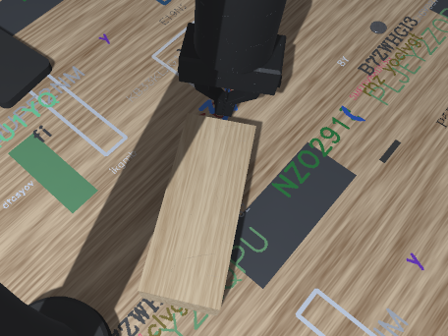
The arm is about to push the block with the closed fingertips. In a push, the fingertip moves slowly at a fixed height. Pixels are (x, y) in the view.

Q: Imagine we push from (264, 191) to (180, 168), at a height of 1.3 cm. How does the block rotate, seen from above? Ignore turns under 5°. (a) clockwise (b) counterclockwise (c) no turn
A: b
